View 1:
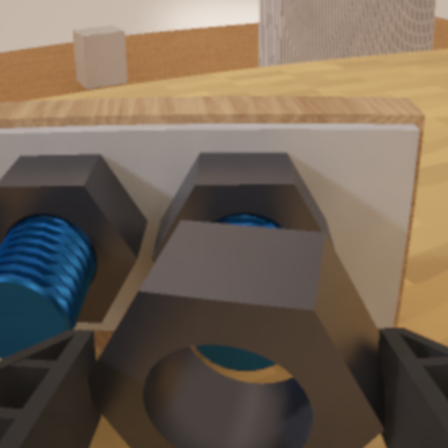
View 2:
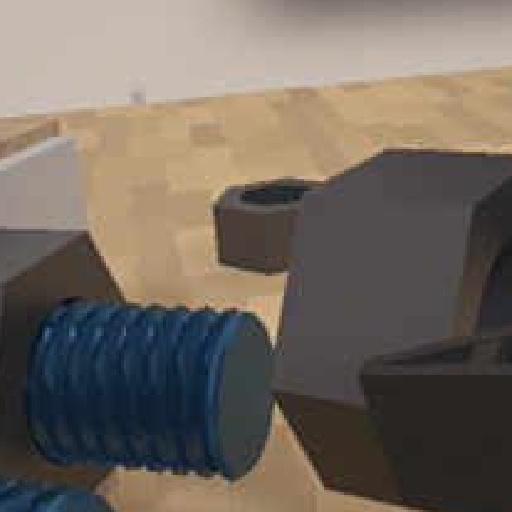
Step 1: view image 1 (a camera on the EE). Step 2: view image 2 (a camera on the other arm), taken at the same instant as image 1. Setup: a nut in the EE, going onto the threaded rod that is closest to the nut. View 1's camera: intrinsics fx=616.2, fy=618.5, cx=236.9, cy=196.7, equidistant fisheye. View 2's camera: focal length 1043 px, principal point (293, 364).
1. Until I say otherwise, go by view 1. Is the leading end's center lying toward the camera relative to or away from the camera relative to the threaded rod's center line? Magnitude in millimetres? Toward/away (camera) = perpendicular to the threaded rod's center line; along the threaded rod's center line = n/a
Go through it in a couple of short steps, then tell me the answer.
View 1: leading end at (251, 328), threaded rod at (246, 330)
View 2: leading end at (354, 317), threaded rod at (249, 395)
Let g be the gap along the axis, d the offset away from view 1's camera, and s the offset to the right in view 1
s ≈ 0.9 mm
In view 1 it looks -0.4 mm out along the axis: 0.61 g + 0.8 d = -0.4
In view 2 it looks 12.6 mm out along the axis: 0.94 g + 0.17 d + 0.31 s = 12.6
Solving: g = 15.3 mm, d = -12.2 mm
Answer: Toward, 12.2 mm
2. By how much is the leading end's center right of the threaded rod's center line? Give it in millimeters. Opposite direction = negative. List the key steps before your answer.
Leading end at (251, 328), threaded rod at (246, 330)
Gap along the axis ≈ 15.5 mm
Pushed straight on, it lands at (249, 278)
Its miss has a component of 4.6 px right
Scale that way ≈ 5.18 px/mm
Offset = 4.6 / 5.18 = 0.9 mm
Answer: 0.9
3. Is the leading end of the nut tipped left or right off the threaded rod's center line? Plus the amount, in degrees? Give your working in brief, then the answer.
Leading end at (251, 328)
20 mm back along its center line: (226, 410)
If it were straight, that would be at (254, 412)
The difference has a component of 28.2 px left
At about 7.12 px/mm, that's 28.2 / 7.12 = 4.0 mm
Its rear end leans asin(4.0 / 20) = 12° that way, so its leading end points right
Answer: Right, 12°
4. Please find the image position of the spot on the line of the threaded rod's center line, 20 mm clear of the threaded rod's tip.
(248, 399)
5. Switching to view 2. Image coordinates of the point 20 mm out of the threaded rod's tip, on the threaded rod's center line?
(391, 407)
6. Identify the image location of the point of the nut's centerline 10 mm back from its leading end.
(427, 327)
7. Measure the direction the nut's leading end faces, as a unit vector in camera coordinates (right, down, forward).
[-0.86, -0.15, 0.48]
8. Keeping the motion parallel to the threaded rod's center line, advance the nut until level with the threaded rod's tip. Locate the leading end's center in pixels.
(242, 310)
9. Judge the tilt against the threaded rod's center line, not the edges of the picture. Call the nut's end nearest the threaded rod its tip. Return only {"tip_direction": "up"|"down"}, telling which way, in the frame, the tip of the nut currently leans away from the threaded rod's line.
{"tip_direction": "up"}
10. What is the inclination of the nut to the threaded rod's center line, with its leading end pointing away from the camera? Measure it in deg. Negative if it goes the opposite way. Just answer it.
10
